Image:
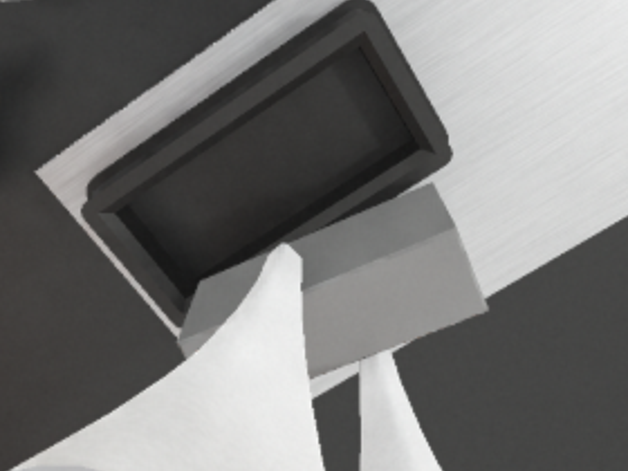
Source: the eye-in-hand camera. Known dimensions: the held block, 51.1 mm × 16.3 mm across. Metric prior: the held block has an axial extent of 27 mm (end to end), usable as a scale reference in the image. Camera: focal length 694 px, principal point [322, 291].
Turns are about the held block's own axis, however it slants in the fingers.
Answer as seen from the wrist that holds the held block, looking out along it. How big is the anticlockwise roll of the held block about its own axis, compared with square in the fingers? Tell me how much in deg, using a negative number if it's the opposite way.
-19
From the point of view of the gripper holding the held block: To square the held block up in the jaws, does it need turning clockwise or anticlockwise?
anticlockwise
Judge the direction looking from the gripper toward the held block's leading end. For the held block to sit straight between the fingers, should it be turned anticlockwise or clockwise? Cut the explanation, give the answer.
anticlockwise
